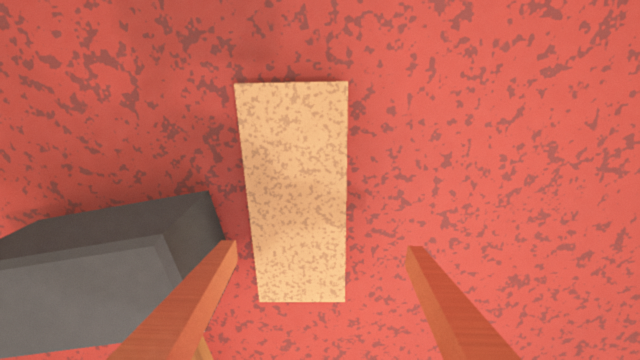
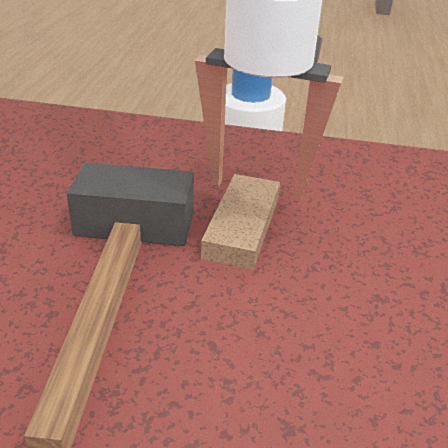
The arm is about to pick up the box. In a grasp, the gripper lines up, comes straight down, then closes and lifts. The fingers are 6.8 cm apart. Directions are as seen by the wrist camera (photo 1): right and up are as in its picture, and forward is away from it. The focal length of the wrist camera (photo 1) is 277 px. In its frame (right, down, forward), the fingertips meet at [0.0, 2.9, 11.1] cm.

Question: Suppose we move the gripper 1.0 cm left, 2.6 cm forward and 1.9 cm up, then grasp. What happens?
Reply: It's held firmly, and lifts cleanly.

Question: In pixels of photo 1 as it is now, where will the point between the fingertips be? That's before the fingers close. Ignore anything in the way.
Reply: [301, 199]

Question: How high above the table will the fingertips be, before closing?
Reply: 1.6 cm

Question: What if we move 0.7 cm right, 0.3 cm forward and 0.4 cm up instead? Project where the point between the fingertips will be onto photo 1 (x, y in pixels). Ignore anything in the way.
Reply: [338, 240]

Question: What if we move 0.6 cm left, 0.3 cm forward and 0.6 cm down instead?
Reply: [306, 264]

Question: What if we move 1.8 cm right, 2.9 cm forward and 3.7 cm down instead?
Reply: [356, 311]
